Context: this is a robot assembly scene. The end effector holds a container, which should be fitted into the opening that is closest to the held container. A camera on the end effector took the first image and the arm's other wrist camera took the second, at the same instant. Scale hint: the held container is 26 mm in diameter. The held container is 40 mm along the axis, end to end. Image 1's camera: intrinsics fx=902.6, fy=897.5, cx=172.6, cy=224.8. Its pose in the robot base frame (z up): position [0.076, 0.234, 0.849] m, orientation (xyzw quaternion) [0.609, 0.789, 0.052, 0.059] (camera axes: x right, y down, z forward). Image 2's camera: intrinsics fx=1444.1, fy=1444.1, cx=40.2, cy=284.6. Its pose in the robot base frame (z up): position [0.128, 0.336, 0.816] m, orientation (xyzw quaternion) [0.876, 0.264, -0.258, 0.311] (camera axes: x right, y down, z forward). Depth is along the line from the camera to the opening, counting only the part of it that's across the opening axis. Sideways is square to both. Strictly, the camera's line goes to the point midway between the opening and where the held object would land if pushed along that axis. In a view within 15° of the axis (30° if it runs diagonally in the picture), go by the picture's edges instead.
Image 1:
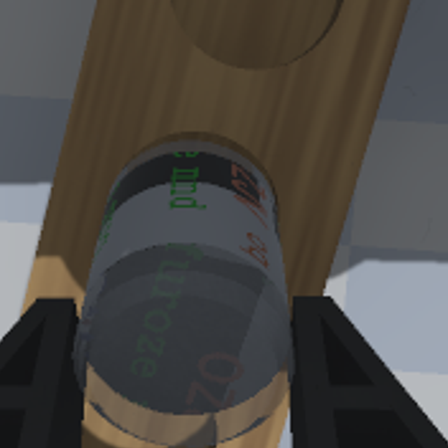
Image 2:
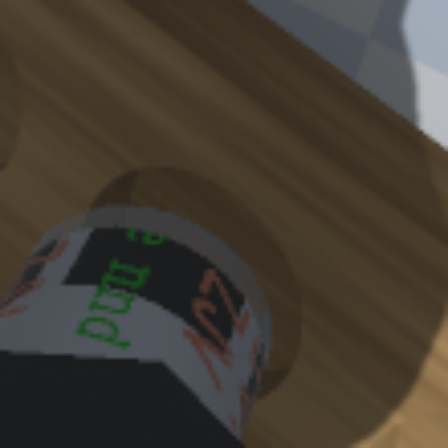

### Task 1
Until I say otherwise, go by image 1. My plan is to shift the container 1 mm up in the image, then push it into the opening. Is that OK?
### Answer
Not yet. That move goes the wrong way. Swing the container's tail end 19.8° up in the image, pivoting on its leading end. Move the container 1 mm down in the image. Then push it straight in.
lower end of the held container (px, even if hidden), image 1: (191, 212)
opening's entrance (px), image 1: (193, 216)
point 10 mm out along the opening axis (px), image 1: (193, 225)
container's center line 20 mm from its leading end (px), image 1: (187, 280)
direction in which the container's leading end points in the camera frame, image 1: [0.04, -0.48, 0.88]
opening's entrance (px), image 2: (185, 290)
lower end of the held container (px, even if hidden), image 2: (148, 306)
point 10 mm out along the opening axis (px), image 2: (129, 331)
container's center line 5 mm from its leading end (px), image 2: (135, 334)
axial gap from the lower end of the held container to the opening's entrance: 5 mm
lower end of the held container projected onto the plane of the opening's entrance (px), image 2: (174, 287)
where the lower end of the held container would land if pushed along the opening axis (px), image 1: (191, 208)
